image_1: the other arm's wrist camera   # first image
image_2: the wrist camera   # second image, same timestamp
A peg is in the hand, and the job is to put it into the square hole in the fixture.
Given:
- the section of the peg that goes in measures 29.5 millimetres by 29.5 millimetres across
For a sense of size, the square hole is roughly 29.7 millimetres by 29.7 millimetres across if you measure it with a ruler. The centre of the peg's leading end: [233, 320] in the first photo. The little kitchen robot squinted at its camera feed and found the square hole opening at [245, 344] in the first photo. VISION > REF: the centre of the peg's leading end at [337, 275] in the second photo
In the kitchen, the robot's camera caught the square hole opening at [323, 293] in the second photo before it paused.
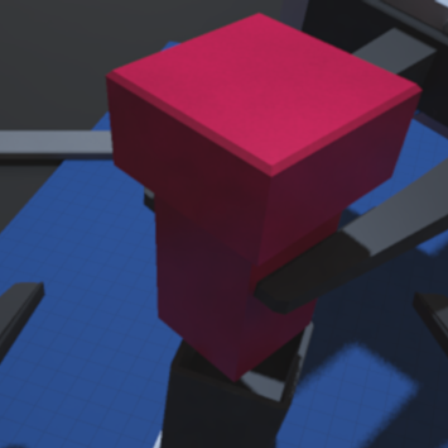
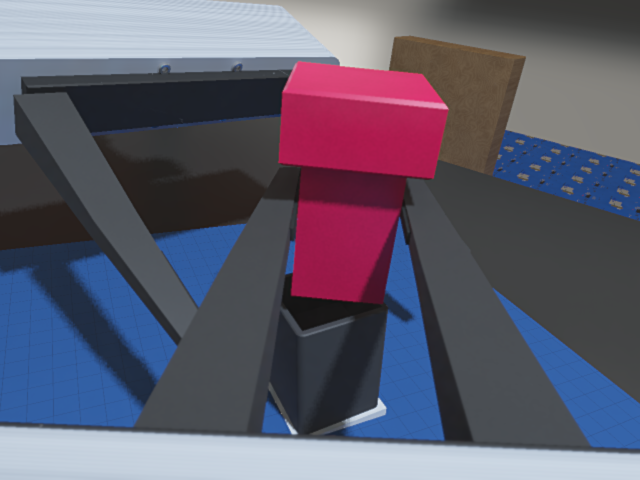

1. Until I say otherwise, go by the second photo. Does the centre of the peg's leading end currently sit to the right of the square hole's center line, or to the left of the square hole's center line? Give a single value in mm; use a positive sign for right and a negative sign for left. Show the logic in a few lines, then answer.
Leading end at [337, 275], square hole at [323, 293]
Gap along the axis ≈ 6.9 mm
Pushed straight in, it lands at [336, 291]
Its miss has a component of 13.0 px right
Scale that way ≈ 2.85 px/mm
Offset = 13.0 / 2.85 = 4.6 mm
So: 4.6
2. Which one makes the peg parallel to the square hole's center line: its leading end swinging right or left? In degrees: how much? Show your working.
Leading end at [337, 275]
50 mm back along its center line: [355, 133]
If it were straight, that would be at [343, 134]
The difference has a component of 13.1 px right
At about 3.4 px/mm, that's 13.1 / 3.4 = 3.9 mm
Its back end leans asin(3.9 / 50) = 4° that way, so its leading end points left
So: 4° right
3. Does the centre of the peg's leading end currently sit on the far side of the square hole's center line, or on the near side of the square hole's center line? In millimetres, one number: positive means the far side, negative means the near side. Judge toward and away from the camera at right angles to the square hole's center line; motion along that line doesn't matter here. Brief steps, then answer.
The second photo: leading end at [337, 275], square hole at [323, 293]
The first photo: leading end at [233, 320], square hole at [245, 344]
Let g be the gap along the axis, d the offset away from the second photo's camera, and s the offset to the right in the second photo
s ≈ 4.6 mm
In the second photo it looks 6.6 mm out along the axis: 0.8 g + 0.6 d - 0.01 s = 6.6
In the first photo it looks 5.1 mm out along the axis: 0.65 g - 0.65 d + 0.4 s = 5.1
Solving: g = 6.9 mm, d = 1.9 mm
So: 1.9
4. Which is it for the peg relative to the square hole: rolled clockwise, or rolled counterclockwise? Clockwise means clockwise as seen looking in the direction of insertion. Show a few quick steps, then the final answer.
Across its leading end, its midline runs from [294, 270] to [379, 279]
Matched to the square hole, that would run from [298, 282] to [373, 268]
So it's rolled about 28° clockwise
So: clockwise
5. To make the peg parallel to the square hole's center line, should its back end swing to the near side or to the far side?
near side
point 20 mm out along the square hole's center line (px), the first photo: [259, 294]
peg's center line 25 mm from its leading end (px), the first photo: [242, 249]
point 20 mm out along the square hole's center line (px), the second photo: [324, 244]
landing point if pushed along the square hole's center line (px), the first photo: [229, 337]
